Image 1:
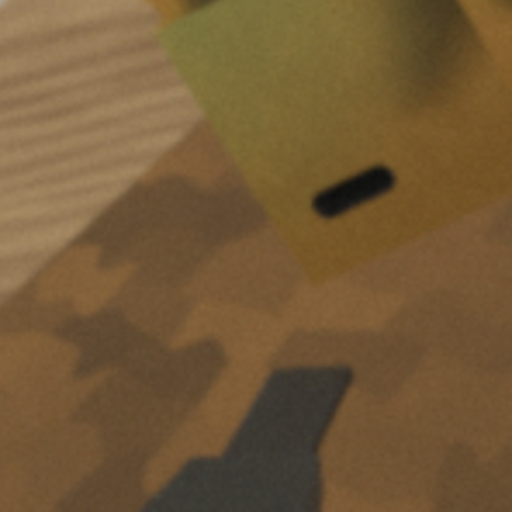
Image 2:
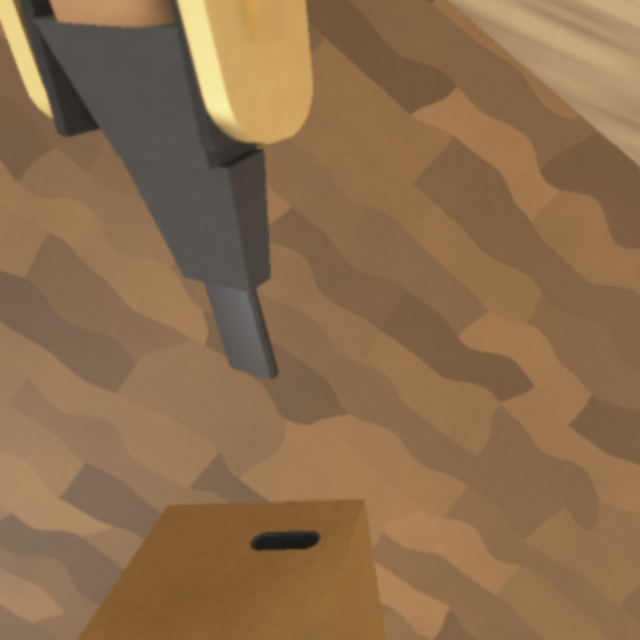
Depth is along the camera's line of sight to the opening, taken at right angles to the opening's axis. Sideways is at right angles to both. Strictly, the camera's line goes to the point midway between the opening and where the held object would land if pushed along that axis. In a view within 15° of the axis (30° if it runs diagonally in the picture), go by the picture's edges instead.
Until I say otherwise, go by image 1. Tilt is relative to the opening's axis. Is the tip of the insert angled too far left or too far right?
Too far right
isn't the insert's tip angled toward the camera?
no
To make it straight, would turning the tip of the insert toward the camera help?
Yes
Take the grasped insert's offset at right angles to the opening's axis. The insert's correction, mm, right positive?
-2.4 mm
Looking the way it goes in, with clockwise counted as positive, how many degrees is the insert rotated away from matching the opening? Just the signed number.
+23
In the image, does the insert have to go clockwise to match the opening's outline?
No.
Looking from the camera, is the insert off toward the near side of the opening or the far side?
Far side
